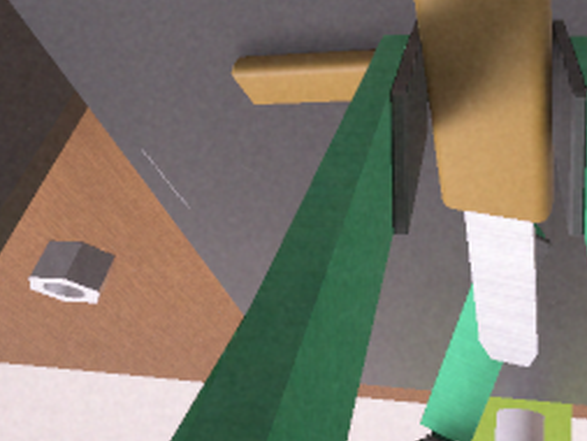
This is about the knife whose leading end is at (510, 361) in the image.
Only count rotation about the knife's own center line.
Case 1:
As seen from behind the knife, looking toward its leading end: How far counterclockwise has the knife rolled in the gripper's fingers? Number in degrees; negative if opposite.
-12.7
